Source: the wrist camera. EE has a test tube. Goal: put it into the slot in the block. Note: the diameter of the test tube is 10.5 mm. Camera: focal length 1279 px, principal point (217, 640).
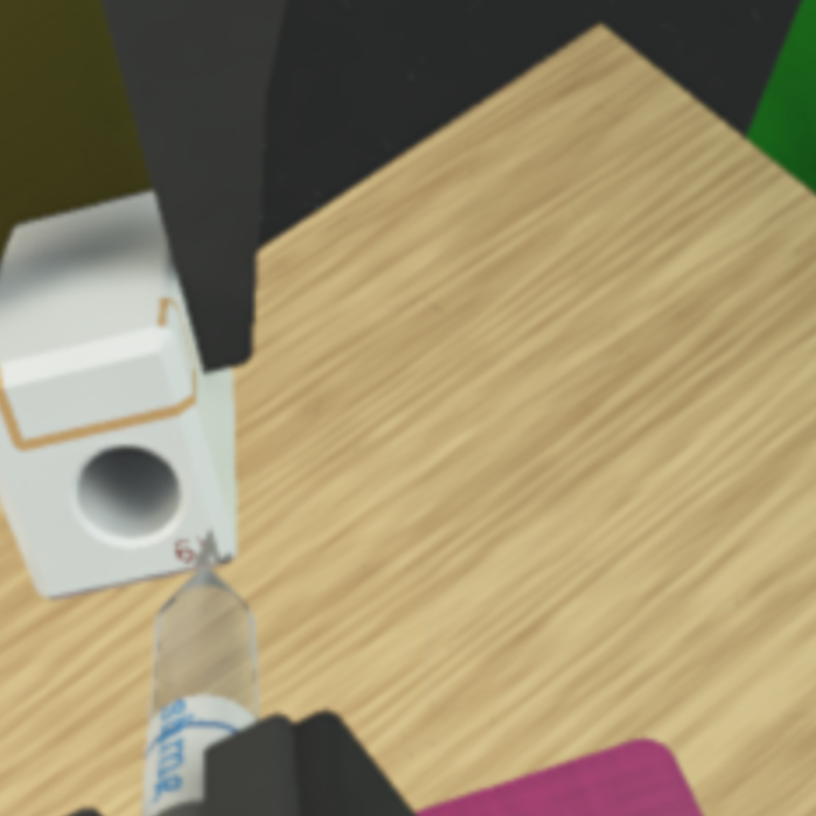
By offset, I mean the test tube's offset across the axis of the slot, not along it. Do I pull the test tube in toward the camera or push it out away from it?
Push it out away from the camera, 3.7 mm.
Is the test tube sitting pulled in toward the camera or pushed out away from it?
Pulled in toward the camera, 3.7 mm.
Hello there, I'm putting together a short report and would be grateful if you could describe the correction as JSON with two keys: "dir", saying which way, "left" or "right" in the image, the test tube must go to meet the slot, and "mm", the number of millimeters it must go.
{"dir": "left", "mm": 9.6}
